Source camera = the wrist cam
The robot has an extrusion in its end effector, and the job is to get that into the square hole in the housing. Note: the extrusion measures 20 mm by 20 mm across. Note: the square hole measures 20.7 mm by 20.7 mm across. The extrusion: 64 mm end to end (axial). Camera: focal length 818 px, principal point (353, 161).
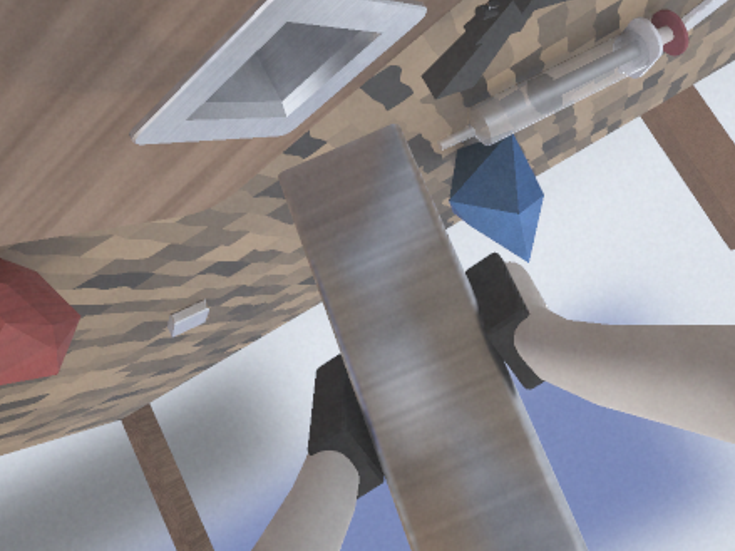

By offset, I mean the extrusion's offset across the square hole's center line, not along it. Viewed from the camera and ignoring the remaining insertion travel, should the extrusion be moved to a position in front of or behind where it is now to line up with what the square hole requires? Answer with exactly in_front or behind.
in_front
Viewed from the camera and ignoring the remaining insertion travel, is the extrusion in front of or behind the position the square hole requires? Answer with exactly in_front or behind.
behind
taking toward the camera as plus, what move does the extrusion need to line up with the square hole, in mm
+5.6 mm
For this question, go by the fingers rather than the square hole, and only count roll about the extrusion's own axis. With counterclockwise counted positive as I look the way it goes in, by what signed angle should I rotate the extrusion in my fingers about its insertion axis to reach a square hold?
9°
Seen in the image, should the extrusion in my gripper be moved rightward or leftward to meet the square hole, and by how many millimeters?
Leftward, 1.5 mm
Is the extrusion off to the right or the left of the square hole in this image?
The right
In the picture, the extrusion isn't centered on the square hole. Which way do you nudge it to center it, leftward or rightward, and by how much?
Leftward, 1.5 mm
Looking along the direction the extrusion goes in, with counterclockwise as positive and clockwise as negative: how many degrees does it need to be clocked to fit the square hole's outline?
31°
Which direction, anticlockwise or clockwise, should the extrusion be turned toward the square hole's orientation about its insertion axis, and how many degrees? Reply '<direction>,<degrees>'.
anticlockwise,31
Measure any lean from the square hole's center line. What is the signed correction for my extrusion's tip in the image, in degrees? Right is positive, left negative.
-6°
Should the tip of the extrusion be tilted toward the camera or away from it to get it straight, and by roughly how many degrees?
Toward the camera, 10°
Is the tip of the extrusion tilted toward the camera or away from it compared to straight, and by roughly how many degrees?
Away from the camera, 10°
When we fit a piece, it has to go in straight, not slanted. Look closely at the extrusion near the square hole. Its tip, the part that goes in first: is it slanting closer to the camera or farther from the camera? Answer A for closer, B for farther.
B
